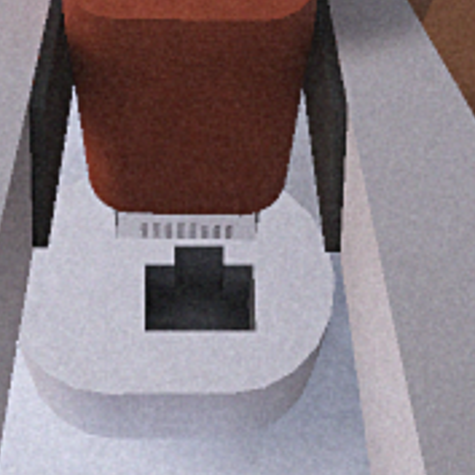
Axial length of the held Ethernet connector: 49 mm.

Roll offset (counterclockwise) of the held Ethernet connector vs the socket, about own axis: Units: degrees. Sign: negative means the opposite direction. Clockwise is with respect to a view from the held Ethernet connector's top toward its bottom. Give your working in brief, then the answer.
Across its bottom, its midline runs from (119, 200) to (255, 202)
Matched to the socket, that would run from (119, 201) to (255, 200)
So it's rolled about 1° clockwise
So: -1
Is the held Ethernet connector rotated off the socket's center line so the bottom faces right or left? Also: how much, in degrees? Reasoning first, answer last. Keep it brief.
Bottom at (187, 201)
30 mm back along its center line: (188, 58)
If it were straight, that would be at (188, 55)
The difference has a component of 0.1 px right
At about 14.7 px/mm, that's 0.1 / 14.7 = 0.0 mm
Its top leans asin(0.0 / 30) = 0° that way
So: 0°
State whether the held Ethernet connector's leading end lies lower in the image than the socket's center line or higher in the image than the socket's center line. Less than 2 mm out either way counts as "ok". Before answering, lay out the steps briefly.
Bottom at (187, 201), socket at (199, 297)
Gap along the axis ≈ 44.8 mm
Pushed straight in, it lands at (185, 334)
Its miss has a component of 37.3 px toward the bottom of the picture
Scale that way ≈ 9.18 px/mm
Offset = 37.3 / 9.18 = 4.1 mm
So: Lower
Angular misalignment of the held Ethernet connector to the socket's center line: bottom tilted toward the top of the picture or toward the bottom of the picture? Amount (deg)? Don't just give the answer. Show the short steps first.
Bottom at (187, 201)
30 mm back along its center line: (188, 58)
If it were straight, that would be at (188, 55)
The difference has a component of 3.5 px toward the bottom of the picture
At about 13.61 px/mm, that's 3.5 / 13.61 = 0.3 mm
Its top leans asin(0.3 / 30) = 1° that way, so its bottom points toward the top of the picture
So: 1° up
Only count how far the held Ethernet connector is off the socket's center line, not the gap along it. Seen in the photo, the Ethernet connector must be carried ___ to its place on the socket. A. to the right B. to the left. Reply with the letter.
A
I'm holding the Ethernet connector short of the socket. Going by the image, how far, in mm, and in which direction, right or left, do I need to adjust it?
1.6 mm, right
